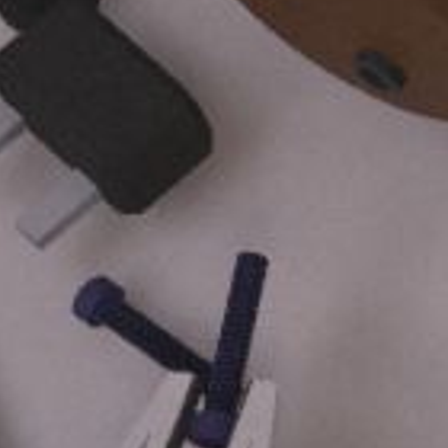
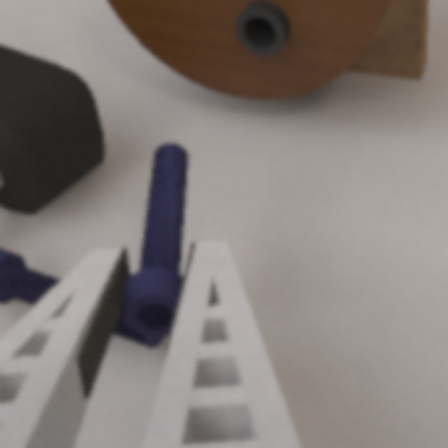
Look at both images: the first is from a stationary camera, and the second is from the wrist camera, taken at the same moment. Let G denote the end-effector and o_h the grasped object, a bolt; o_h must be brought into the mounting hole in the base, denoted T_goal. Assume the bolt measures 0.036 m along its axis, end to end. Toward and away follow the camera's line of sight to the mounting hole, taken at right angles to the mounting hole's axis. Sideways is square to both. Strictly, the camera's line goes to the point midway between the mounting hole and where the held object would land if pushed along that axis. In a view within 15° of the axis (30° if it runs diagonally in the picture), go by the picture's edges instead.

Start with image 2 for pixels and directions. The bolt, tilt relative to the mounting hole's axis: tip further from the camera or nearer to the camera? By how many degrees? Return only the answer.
Further, 13 deg

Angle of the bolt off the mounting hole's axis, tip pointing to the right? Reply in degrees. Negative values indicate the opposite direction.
-18

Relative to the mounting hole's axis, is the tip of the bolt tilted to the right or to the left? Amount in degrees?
Left, 18 deg
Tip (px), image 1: [253, 257]
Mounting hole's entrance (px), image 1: [374, 78]
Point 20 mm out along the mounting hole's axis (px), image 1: [315, 162]
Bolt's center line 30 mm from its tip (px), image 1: [219, 412]
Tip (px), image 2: [171, 156]
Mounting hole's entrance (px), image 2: [259, 32]
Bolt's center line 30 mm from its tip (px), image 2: [158, 284]
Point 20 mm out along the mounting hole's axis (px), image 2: [220, 85]
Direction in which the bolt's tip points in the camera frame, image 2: [-0.04, -0.66, 0.75]
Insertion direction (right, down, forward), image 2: [0.34, -0.63, 0.70]
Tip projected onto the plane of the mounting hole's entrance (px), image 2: [261, 35]
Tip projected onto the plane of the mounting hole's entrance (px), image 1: [375, 81]

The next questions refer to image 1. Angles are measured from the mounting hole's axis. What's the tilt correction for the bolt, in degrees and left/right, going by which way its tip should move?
20° right

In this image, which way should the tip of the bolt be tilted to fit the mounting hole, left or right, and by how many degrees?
Right, 20 degrees
